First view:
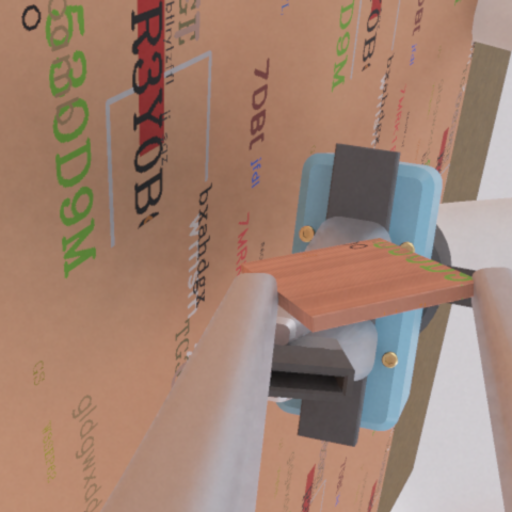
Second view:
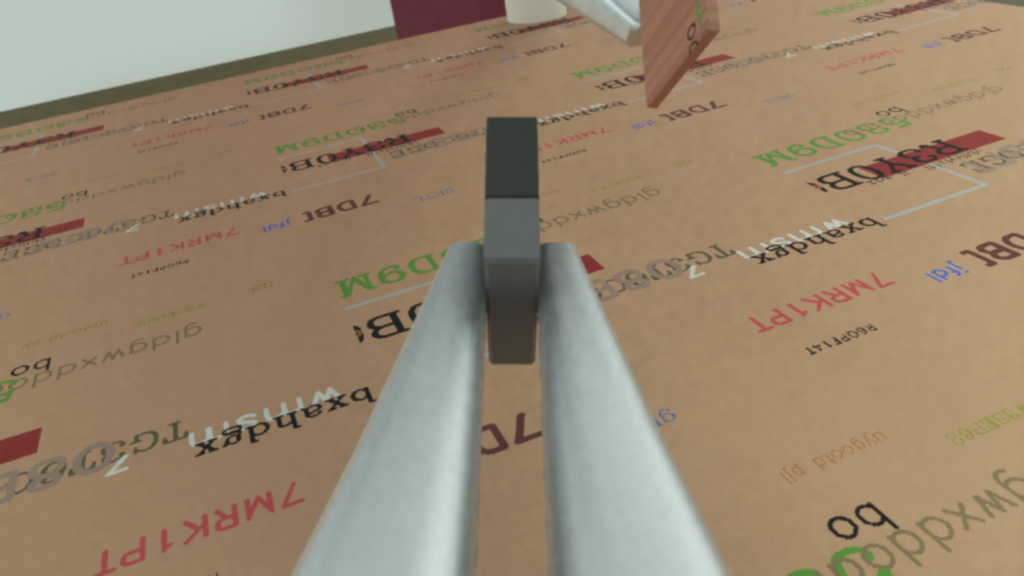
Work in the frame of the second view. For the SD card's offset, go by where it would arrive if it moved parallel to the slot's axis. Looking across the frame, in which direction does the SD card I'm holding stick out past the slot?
To the right.
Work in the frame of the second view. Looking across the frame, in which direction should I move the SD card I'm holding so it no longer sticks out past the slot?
To the left.
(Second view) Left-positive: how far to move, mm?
28.4 mm
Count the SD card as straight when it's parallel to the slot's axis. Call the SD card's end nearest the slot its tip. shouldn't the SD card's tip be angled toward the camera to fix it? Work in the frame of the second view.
yes
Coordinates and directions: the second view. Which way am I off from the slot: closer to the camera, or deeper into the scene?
Deeper into the scene.
